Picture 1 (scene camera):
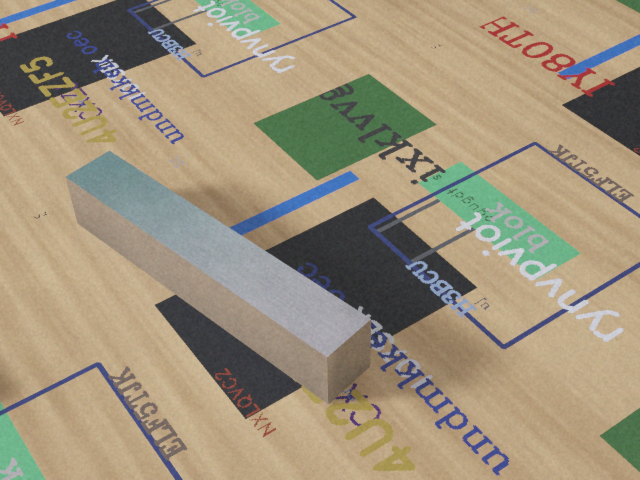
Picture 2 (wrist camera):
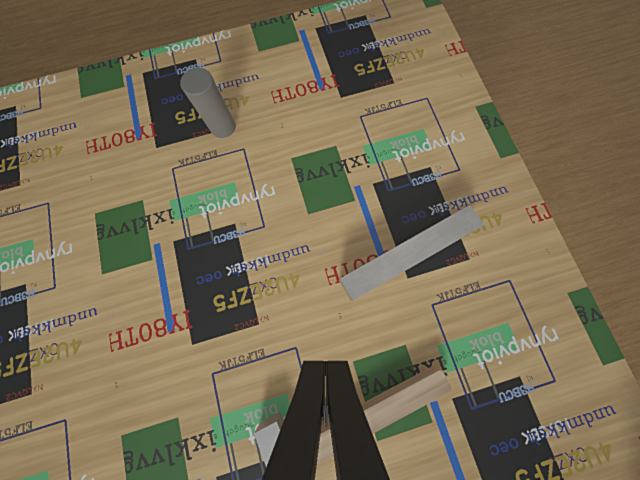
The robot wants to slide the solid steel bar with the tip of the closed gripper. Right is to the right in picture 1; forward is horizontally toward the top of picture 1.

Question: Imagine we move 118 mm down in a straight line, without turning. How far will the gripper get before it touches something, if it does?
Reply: All the way
